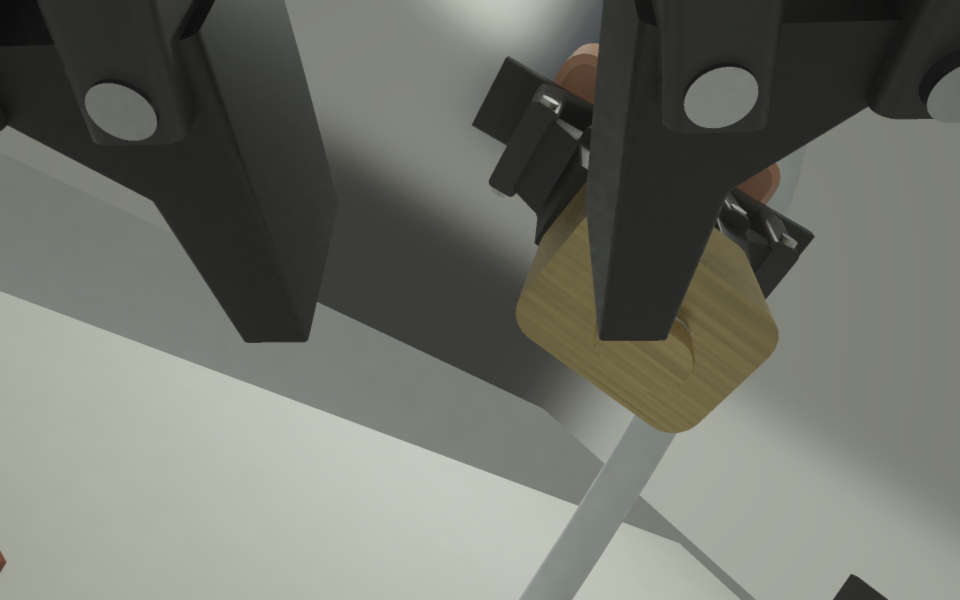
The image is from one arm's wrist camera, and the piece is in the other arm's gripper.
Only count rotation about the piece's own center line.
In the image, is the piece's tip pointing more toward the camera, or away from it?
Toward
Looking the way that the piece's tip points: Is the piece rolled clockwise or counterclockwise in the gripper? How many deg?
Counterclockwise, 7°
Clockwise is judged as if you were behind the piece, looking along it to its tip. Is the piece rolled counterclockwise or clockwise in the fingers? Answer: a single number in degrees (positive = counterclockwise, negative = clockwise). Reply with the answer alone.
+7
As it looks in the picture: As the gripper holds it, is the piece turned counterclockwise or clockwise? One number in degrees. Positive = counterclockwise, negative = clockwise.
-7
